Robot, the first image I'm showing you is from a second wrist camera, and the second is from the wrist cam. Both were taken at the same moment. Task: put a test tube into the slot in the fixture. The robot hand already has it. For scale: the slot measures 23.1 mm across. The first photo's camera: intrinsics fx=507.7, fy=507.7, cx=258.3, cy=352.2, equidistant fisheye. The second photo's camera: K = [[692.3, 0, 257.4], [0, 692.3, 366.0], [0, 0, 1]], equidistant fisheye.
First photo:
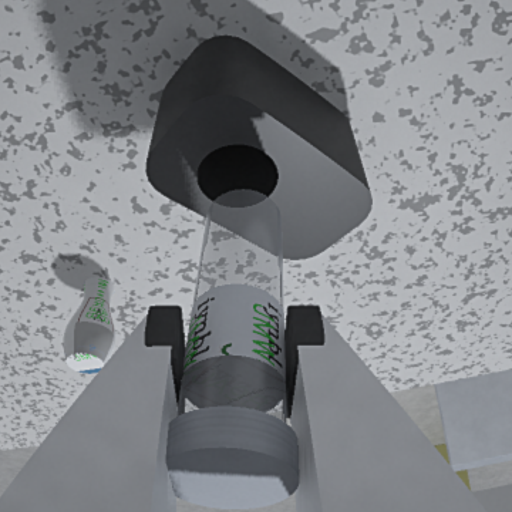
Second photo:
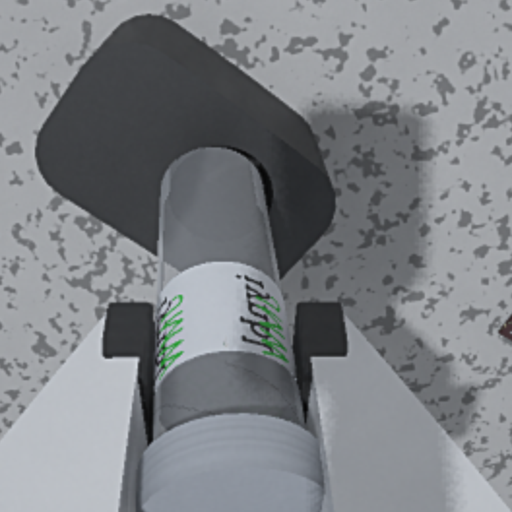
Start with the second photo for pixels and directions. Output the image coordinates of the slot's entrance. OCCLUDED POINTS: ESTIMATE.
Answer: (220, 195)

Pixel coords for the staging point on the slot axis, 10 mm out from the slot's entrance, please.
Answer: (220, 213)

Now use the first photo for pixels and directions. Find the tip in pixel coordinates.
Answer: (244, 219)

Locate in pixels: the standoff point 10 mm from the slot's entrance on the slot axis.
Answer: (237, 200)

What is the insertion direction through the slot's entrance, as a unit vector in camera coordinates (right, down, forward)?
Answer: [-0.03, -0.85, 0.53]

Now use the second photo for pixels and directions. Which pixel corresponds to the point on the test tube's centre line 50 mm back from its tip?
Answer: (224, 366)

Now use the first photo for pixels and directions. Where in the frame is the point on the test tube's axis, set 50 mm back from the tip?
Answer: (235, 360)

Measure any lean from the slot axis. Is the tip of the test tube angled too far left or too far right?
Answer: Too far right

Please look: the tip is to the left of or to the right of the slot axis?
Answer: Right

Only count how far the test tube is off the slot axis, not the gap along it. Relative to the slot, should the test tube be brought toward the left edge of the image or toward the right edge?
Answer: It should be brought toward the left edge.

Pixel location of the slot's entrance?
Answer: (237, 177)

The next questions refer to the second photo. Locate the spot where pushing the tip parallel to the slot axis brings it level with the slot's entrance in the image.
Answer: (212, 170)

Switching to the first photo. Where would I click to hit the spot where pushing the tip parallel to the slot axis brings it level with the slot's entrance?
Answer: (243, 193)

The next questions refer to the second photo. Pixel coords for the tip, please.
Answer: (211, 189)

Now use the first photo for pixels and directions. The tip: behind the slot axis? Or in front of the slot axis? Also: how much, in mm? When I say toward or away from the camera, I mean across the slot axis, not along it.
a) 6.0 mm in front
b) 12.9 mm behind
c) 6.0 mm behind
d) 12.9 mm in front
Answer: c

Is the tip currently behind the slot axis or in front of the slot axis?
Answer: Behind

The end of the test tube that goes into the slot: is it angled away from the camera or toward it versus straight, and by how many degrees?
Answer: Away from the camera, 8°
